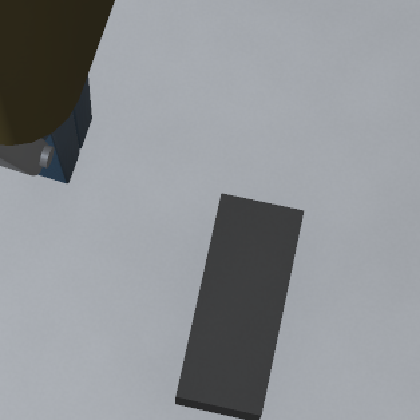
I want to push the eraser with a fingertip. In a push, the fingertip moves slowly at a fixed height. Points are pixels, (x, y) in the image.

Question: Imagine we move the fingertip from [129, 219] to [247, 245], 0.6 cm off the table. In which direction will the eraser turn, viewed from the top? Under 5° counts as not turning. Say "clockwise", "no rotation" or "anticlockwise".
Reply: clockwise
